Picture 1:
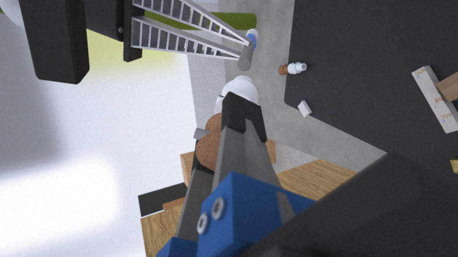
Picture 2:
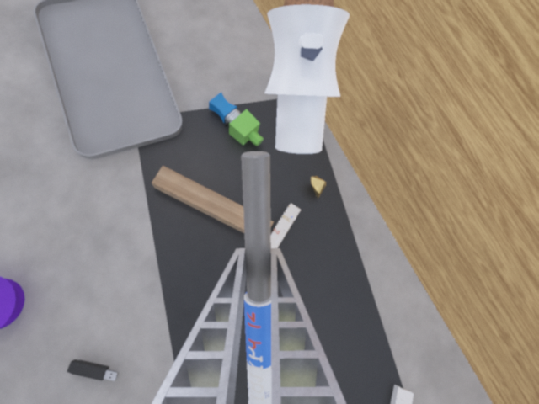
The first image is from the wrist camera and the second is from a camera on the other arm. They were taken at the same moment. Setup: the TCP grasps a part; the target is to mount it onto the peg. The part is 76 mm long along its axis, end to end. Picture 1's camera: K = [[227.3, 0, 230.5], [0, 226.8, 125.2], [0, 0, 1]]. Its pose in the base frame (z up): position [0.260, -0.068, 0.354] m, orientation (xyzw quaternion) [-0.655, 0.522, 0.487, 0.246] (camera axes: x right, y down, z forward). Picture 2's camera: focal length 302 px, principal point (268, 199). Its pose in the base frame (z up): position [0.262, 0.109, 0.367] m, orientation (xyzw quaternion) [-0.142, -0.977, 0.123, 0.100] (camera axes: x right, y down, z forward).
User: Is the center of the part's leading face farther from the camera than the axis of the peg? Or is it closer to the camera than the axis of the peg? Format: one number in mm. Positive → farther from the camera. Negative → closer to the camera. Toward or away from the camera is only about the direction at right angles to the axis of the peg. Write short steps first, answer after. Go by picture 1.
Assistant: Picture 1: leading end at (243, 85), peg at (243, 64)
Picture 2: leading end at (298, 149), peg at (255, 153)
Let g be the gap along the axis, d the offset away from picture 1's camera, and s the offset to the right in picture 1
s ≈ 2.9 mm
In picture 1 it looks 14.2 mm out along the axis: 0.29 g + 0.96 d - 0.03 s = 14.2
In picture 2 it looks 1.0 mm out along the axis: 0.99 g + 0.17 s = 1.0
Solving: g = 0.5 mm, d = 14.7 mm
Answer: 14.7

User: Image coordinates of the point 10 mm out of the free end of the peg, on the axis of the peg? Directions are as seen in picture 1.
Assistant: (242, 69)

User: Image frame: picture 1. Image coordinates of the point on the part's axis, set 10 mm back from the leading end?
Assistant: (241, 91)

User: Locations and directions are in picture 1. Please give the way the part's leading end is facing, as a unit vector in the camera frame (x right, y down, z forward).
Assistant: [0.16, -0.55, 0.82]

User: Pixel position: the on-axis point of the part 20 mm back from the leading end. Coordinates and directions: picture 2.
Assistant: (302, 87)

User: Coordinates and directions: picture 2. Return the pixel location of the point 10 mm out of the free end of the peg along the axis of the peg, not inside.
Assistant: (254, 122)

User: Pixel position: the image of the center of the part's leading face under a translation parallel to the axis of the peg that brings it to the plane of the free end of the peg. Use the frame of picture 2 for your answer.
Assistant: (298, 150)

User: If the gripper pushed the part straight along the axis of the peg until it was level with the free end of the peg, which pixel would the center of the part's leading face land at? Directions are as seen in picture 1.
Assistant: (243, 85)
